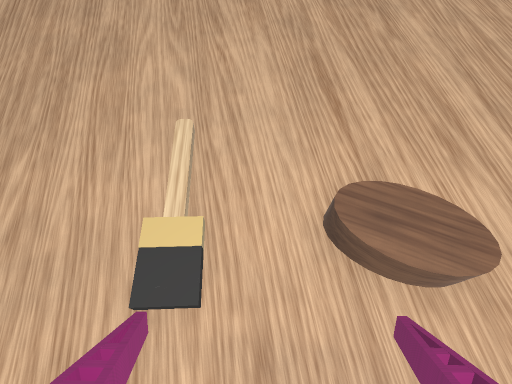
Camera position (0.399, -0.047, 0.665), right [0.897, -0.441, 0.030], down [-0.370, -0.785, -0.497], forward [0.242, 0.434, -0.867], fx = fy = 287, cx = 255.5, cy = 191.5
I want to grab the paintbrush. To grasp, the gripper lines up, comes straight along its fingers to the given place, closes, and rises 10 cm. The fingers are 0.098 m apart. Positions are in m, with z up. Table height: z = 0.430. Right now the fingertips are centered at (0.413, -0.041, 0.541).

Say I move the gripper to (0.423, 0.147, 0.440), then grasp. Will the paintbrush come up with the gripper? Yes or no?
Yes

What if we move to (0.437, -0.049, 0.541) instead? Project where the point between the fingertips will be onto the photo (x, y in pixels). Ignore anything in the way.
(333, 313)
